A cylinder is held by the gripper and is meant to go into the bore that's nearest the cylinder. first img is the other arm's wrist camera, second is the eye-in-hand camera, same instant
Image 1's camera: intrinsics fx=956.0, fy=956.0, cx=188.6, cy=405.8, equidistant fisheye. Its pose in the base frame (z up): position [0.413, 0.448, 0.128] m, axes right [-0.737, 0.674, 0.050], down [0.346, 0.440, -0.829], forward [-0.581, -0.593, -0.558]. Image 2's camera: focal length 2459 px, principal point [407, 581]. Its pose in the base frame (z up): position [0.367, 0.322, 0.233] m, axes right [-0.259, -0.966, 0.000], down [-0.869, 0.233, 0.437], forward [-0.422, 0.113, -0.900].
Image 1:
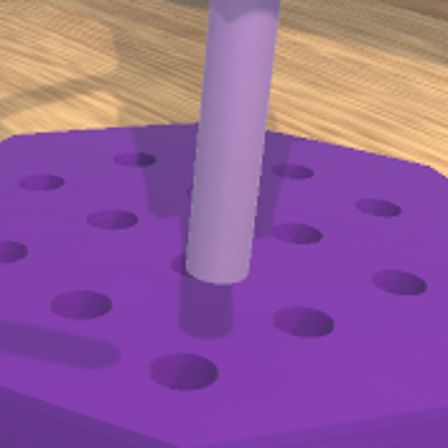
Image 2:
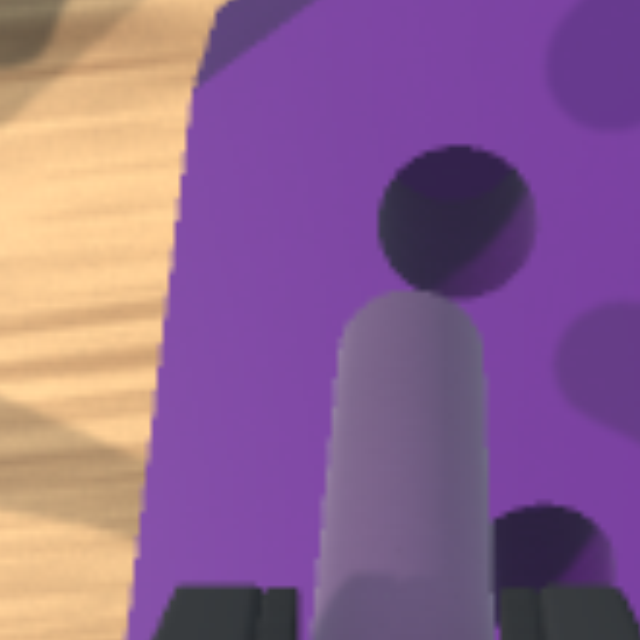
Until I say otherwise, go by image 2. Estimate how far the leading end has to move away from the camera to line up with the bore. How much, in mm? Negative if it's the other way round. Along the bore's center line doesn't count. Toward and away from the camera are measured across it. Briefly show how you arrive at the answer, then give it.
Image 2: leading end at [410, 357], bore at [457, 223]
Image 1: leading end at [217, 269], bore at [183, 371]
Let g be the gap along the axis, d the offset away from image 2's camera, and s the offset to the right in image 2
s ≈ -4.1 mm
In image 2 it looks 10.1 mm out along the axis: 0.3 g + 0.95 d + 0.03 s = 10.1
In image 1 it looks 18.6 mm out along the axis: 0.85 g + 0.27 d + 0.45 s = 18.6
Solving: g = 22.9 mm, d = 3.5 mm
So: -3.5
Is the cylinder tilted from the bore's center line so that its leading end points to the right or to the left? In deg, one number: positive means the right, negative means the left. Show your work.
Leading end at [410, 357]
30 mm back along its center line: [406, 529]
If it were straight, that would be at [411, 517]
The difference has a component of 6.0 px to the left
At about 14.97 px/mm, that's 6.0 / 14.97 = 0.4 mm
Its back end leans asin(0.4 / 30) = 1° that way, so its leading end points to the right
So: 1
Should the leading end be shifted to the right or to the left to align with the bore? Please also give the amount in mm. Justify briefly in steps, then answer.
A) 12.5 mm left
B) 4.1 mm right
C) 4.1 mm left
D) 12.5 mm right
Leading end at [410, 357], bore at [457, 223]
Gap along the axis ≈ 23.0 mm
Pushed straight in, it lands at [410, 263]
Its miss has a component of 48.2 px to the left
Scale that way ≈ 11.66 px/mm
Offset = 48.2 / 11.66 = 4.1 mm
So: B
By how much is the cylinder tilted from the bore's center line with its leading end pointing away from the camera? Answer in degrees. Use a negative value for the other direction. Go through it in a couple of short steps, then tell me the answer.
If it were straight, the cylinder would be seen about 21° from end-on
It's seen about 22° from end-on
Its back end leans 22 - 21 = 1° further from the camera, so its leading end points nearer to the camera
So: -1
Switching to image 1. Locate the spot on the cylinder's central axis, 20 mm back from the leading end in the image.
[228, 165]
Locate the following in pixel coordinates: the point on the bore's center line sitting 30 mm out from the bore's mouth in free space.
[191, 228]
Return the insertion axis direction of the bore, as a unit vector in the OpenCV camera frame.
[-0.05, 0.83, 0.56]
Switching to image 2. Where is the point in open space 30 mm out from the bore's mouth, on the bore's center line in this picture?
[464, 346]
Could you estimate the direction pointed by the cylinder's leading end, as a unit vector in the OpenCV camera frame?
[0.01, -0.46, 0.89]
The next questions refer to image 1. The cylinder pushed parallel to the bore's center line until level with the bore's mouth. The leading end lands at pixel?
[209, 377]
